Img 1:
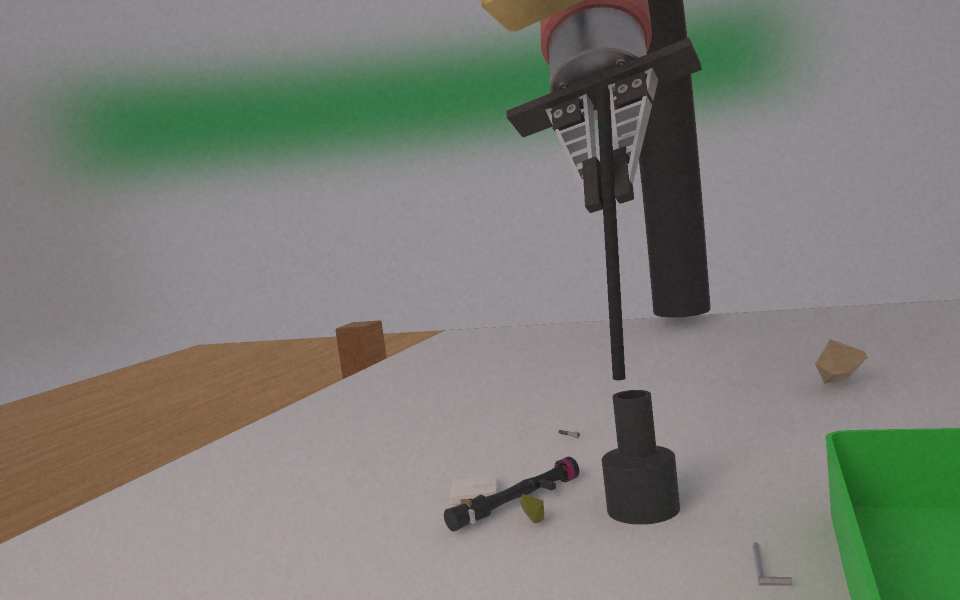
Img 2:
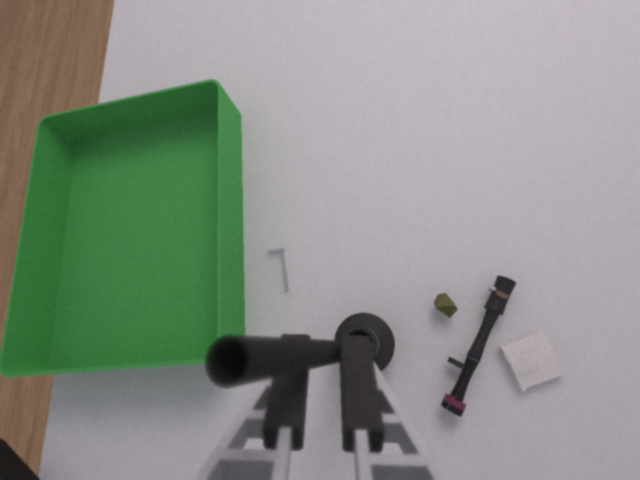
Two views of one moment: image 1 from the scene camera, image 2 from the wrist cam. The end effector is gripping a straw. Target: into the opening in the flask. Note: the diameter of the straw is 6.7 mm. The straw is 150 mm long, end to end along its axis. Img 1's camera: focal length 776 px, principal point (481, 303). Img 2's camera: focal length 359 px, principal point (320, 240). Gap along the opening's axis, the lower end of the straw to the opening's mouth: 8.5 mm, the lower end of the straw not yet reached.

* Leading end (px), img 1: (619, 378)
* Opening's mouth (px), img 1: (631, 394)
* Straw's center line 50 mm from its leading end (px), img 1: (613, 286)
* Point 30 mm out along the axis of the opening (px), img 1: (625, 339)
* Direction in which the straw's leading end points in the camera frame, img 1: [0.08, 0.98, 0.17]
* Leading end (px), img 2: (369, 348)
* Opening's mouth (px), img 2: (358, 344)
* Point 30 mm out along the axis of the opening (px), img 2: (352, 345)
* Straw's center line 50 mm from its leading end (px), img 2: (353, 350)
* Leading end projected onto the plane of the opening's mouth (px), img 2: (370, 348)
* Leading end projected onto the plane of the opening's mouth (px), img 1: (620, 394)
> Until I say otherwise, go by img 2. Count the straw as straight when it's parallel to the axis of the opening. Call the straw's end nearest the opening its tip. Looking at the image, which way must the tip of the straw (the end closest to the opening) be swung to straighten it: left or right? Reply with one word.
left
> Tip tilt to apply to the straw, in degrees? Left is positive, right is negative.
+3°
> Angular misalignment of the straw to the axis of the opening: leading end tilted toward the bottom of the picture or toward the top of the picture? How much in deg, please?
Down, 1°
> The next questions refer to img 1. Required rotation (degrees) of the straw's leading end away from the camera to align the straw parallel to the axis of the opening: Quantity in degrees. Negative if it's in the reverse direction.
-2
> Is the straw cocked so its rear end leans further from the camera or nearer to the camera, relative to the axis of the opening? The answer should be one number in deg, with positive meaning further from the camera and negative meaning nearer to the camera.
-2
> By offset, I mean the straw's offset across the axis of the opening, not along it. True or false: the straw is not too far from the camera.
False
